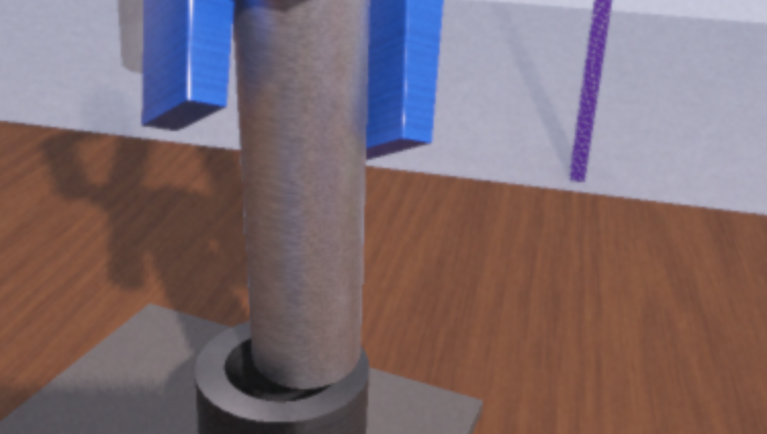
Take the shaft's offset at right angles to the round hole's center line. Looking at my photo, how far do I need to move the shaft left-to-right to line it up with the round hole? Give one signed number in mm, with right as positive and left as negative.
-4.0 mm
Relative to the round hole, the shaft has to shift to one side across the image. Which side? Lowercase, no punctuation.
left
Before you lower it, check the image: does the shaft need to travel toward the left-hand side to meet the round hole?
Yes
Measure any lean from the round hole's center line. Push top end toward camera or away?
away
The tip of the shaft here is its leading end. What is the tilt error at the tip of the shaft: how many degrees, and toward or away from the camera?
7.0° away from the camera
